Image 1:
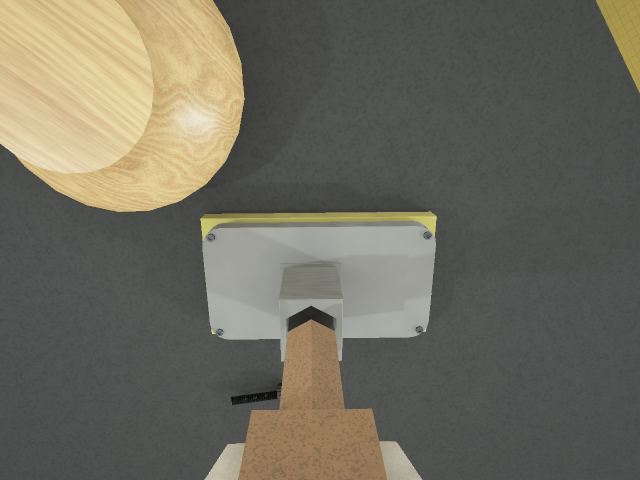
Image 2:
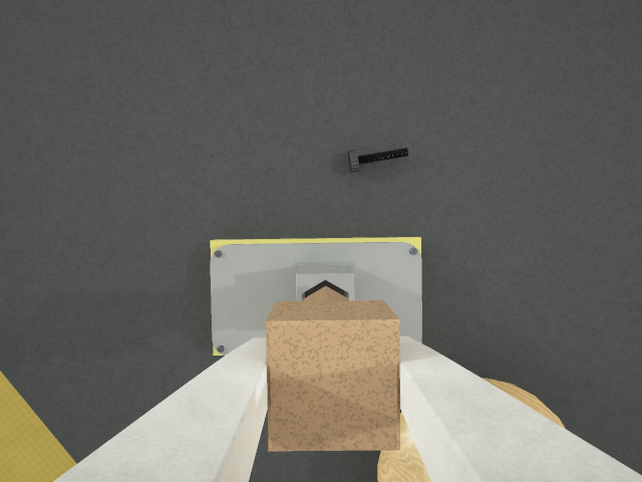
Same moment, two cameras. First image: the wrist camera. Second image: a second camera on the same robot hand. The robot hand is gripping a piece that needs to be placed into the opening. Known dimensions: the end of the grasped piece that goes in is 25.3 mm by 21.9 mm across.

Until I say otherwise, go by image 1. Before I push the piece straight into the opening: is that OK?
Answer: Yes. It's lined up and straight, so slide it straight in.

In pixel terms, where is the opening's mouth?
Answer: [311, 331]

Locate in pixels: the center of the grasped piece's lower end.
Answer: [311, 342]

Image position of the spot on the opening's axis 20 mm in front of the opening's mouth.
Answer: [311, 355]

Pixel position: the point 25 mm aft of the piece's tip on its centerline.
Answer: [311, 377]

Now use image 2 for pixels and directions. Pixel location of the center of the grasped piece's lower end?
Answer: [326, 310]

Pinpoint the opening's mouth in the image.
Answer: [325, 306]

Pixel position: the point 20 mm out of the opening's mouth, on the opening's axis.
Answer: [326, 315]

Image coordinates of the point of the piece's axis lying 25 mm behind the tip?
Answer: [327, 323]

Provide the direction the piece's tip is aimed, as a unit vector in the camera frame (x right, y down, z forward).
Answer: [0.01, -0.05, 1.00]

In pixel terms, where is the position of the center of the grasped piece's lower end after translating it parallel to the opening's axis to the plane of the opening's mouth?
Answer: [325, 306]

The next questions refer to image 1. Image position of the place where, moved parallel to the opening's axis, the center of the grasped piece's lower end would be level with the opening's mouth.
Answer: [311, 331]

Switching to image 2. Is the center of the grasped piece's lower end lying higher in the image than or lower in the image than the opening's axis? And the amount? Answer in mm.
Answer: 0.0 mm
